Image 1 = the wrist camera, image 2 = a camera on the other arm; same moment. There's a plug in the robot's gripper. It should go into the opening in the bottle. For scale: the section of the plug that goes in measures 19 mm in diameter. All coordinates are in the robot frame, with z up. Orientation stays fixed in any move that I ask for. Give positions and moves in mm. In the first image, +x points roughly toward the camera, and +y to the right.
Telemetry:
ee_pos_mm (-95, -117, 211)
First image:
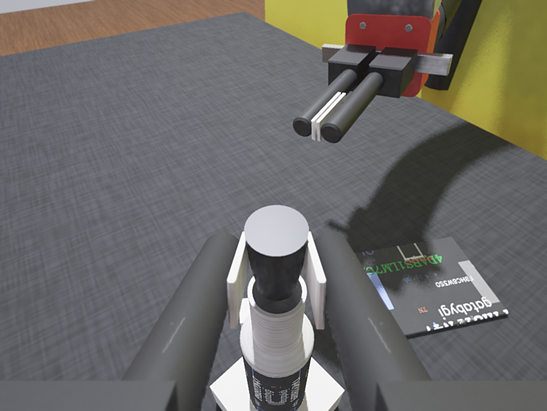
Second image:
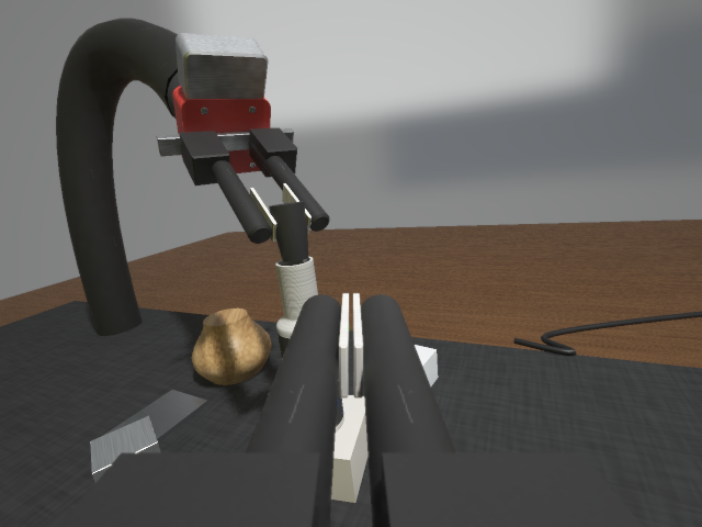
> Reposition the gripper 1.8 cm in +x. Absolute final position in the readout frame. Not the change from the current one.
(-77, -117, 211)

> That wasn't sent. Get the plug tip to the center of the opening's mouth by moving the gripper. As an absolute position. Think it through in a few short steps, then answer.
Now at (-95, -117, 211)
Move by (2, 0, -2)
x: -95 + 2 = -93
y: -117 + 0 = -117
z: 211 - 2 = 209
=> (-93, -117, 209)
